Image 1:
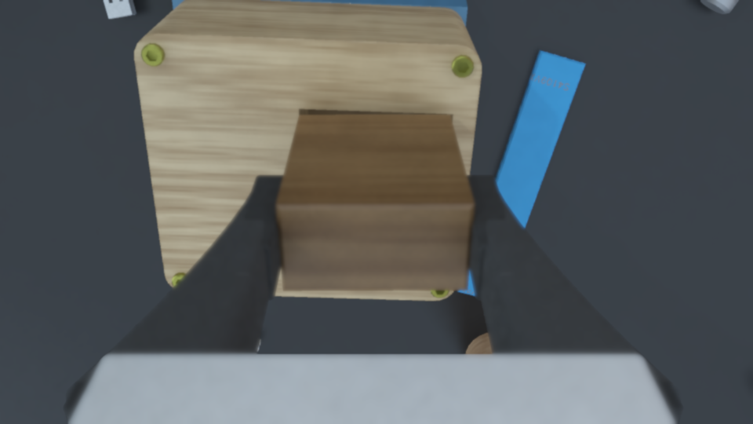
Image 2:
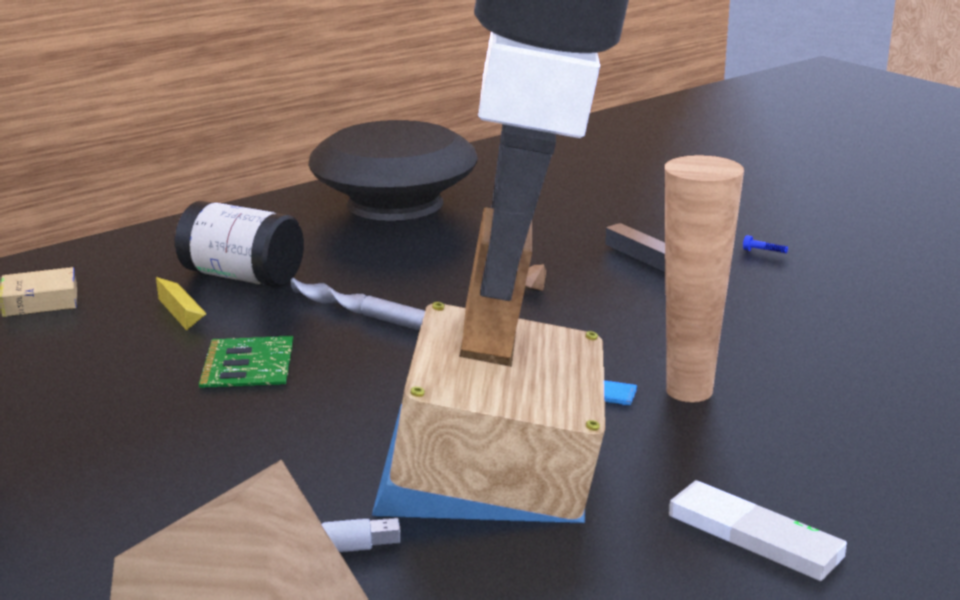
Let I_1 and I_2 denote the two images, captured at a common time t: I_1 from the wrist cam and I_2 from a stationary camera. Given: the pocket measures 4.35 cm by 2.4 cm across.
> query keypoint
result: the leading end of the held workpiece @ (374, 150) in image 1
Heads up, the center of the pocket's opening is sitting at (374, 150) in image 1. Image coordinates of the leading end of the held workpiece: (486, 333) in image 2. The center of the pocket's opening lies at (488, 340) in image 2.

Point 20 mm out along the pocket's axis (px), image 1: (374, 182)
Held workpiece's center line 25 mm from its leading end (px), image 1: (375, 190)
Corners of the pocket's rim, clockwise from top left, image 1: (298, 108), (453, 114), (445, 189), (300, 184)
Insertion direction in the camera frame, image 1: [0.00, -0.49, 0.87]
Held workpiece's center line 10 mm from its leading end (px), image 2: (490, 314)
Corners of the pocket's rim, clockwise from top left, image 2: (467, 314), (516, 324), (512, 367), (458, 356)
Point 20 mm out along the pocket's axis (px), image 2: (496, 301)
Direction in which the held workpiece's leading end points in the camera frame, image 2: [-0.17, 0.89, 0.42]
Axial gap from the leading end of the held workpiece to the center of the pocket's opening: 2.9 mm
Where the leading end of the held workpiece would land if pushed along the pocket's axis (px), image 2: (485, 339)
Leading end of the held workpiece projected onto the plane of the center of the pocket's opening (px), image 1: (374, 146)

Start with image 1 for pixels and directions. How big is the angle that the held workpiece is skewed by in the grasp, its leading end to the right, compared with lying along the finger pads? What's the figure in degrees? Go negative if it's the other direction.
0

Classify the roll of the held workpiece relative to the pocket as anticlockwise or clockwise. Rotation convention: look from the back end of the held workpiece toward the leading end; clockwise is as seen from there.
Anticlockwise

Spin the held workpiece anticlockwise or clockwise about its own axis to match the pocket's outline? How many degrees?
2° clockwise

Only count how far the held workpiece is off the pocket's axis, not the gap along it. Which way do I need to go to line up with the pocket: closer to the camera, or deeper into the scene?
Deeper into the scene.

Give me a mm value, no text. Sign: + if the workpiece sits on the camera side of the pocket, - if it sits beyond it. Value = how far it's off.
1.4

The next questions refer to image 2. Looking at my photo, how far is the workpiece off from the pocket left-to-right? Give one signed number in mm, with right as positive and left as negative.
-1.4 mm
